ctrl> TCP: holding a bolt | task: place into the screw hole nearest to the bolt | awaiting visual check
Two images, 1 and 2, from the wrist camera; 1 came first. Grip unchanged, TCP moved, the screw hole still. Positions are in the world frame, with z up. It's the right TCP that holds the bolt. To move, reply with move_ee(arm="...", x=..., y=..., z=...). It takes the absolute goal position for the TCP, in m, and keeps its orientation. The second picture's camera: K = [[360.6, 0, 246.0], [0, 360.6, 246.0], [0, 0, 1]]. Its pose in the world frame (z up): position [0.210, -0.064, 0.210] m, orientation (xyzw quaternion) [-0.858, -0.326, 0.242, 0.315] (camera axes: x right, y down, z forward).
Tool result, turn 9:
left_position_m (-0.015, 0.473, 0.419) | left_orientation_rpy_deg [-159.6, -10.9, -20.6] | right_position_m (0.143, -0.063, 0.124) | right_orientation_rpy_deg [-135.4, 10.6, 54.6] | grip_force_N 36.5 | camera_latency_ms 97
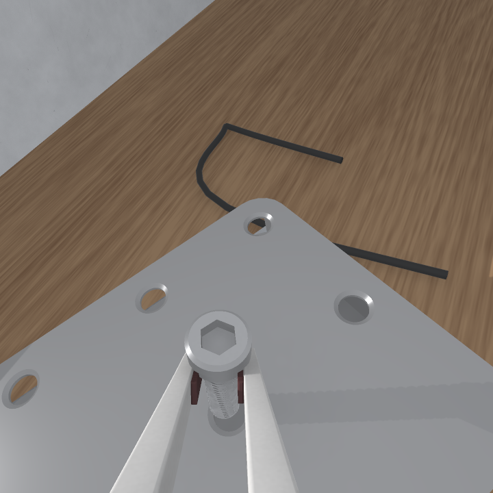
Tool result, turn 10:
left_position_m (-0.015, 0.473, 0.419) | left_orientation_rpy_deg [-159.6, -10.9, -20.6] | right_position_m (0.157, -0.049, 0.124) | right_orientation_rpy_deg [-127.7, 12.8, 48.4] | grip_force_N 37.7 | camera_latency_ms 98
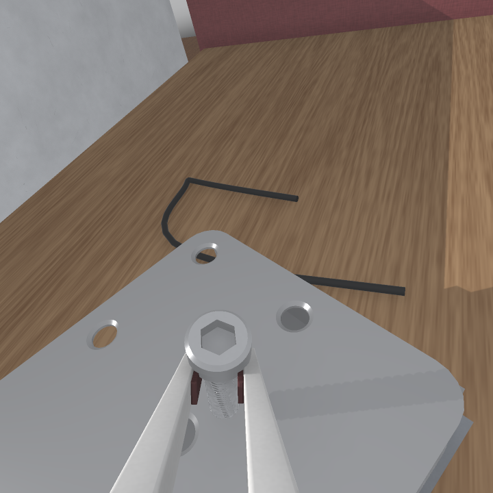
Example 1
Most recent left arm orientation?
[-159.6, -10.9, -20.6]
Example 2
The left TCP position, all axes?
(-0.015, 0.473, 0.419)
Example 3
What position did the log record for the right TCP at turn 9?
(0.143, -0.063, 0.124)
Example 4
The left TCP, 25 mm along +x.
move_ee(arm="left", x=0.010, y=0.473, z=0.419)
